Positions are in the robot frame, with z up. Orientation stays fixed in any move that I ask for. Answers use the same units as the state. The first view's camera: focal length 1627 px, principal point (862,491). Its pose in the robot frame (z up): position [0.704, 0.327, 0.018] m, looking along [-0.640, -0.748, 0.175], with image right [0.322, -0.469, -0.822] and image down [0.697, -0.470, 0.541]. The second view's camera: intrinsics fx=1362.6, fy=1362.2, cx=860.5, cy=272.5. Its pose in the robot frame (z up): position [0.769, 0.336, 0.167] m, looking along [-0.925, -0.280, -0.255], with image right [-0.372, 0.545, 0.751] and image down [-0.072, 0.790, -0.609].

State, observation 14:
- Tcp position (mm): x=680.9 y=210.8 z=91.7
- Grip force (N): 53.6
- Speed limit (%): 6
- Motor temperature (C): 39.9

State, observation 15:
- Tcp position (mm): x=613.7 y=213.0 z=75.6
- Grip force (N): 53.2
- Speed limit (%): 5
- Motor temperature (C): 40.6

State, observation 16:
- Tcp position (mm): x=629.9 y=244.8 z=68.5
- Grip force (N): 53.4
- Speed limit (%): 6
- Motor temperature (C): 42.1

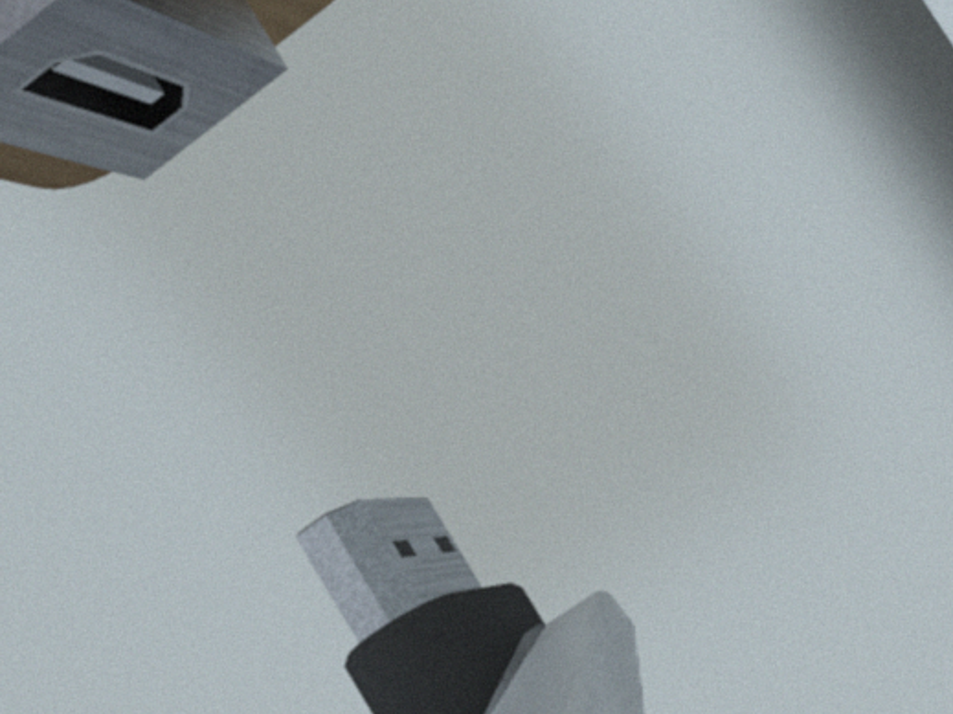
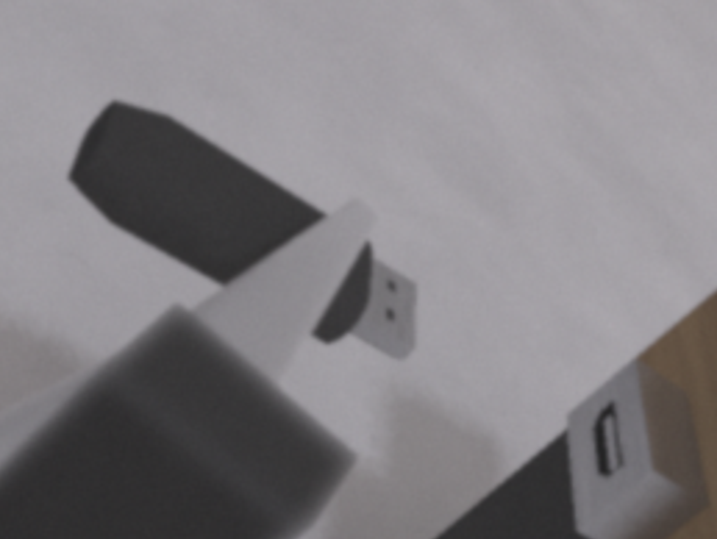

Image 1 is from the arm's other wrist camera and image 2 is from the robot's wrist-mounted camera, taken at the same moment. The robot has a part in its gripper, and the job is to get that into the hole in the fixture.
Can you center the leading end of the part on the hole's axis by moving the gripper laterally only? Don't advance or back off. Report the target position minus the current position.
x=-0.4 y=-0.6 z=0.4
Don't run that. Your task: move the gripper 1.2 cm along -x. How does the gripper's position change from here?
x=-12.0 y=0.0 z=0.0
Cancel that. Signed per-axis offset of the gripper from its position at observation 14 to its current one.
x=-51.0 y=34.0 z=-23.2
